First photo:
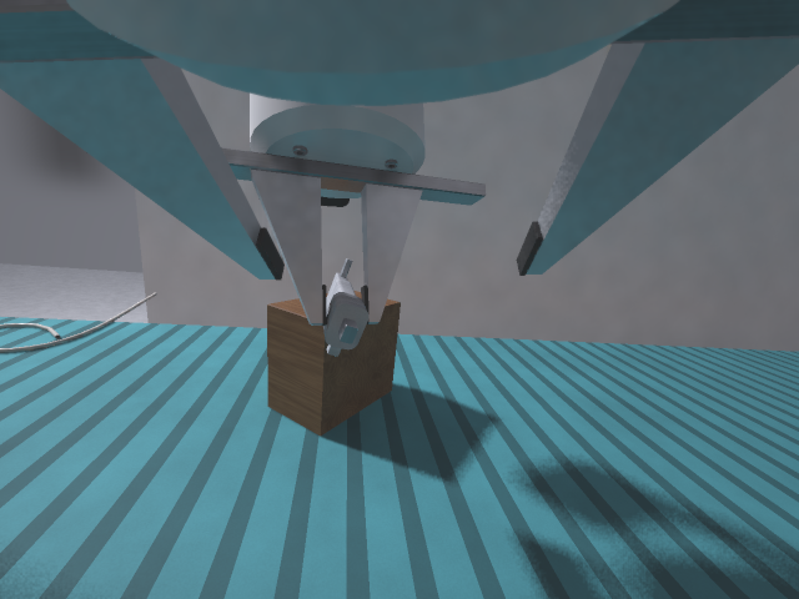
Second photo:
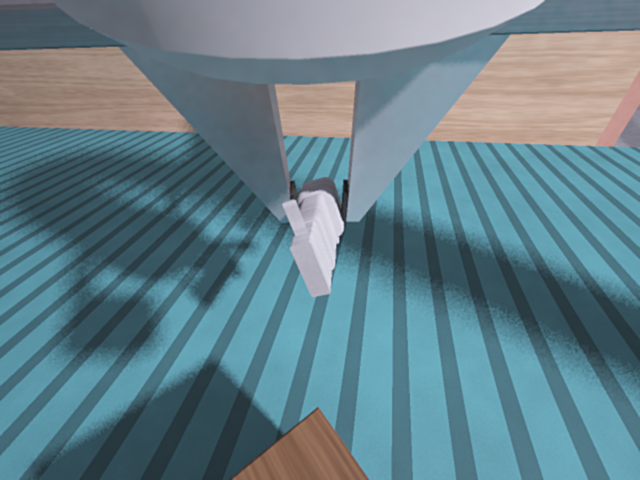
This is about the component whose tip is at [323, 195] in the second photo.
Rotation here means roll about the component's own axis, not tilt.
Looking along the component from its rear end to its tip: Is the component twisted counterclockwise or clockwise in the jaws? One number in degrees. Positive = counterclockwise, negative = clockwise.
+17

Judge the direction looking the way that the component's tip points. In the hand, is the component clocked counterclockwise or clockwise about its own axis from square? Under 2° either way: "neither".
counterclockwise

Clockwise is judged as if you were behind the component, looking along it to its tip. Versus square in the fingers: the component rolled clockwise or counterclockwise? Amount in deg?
counterclockwise, 17°

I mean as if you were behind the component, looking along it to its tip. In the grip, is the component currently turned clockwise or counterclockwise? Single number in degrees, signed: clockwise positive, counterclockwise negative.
-17
